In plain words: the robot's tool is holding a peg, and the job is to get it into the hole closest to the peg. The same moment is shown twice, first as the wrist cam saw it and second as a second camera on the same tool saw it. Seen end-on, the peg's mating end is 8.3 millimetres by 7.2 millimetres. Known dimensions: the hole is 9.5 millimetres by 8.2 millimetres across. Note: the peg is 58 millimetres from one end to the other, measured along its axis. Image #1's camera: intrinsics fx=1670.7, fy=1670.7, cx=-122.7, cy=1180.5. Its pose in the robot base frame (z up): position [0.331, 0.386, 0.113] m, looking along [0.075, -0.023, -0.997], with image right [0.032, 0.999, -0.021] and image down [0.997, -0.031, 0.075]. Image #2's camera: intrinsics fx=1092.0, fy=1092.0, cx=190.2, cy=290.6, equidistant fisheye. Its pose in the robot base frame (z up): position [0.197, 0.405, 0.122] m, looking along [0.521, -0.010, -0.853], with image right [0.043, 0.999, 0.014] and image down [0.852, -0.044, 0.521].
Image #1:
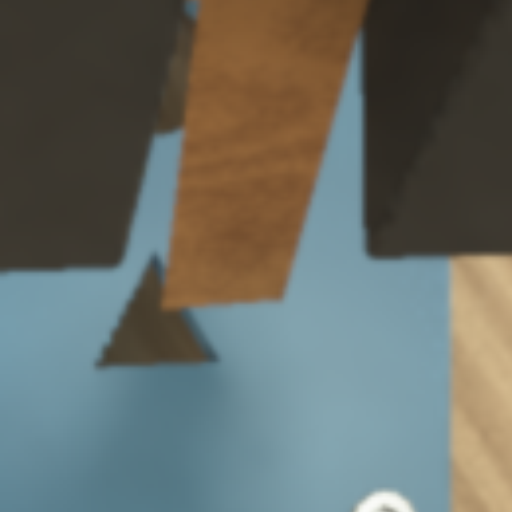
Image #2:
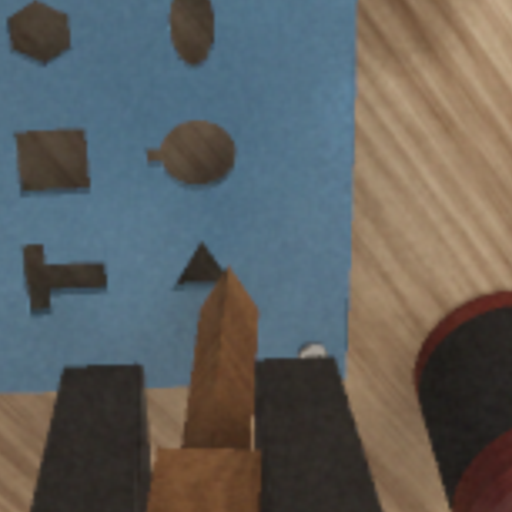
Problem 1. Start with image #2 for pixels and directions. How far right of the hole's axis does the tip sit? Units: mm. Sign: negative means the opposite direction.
+3.6
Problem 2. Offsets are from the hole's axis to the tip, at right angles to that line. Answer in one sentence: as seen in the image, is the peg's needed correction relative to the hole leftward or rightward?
Its needed correction is leftward.
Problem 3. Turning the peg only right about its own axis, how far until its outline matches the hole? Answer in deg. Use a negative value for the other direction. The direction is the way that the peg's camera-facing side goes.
0
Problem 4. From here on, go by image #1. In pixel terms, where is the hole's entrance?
(155, 326)
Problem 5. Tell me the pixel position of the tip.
(220, 272)
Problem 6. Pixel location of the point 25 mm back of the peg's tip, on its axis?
(261, 63)
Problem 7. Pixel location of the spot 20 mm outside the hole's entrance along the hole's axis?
(202, 187)
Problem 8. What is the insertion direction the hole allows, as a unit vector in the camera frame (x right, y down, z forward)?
[0.02, -0.08, 1.00]
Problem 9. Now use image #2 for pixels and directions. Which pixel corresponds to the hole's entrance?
(203, 273)
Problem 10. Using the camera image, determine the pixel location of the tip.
(229, 292)
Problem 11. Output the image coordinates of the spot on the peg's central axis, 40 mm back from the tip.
(211, 482)
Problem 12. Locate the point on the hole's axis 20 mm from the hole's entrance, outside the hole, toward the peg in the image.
(206, 351)
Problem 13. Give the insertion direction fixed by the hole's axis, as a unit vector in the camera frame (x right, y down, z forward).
[-0.01, -0.52, 0.85]
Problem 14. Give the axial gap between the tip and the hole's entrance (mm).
6.8 mm
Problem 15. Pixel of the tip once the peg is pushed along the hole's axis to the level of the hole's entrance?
(227, 268)
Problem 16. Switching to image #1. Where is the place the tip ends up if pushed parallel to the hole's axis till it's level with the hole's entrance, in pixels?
(204, 315)
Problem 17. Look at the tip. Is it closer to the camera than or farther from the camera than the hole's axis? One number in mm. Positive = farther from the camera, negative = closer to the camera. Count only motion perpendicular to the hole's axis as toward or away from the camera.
+1.9
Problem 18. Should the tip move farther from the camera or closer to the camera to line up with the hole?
Closer
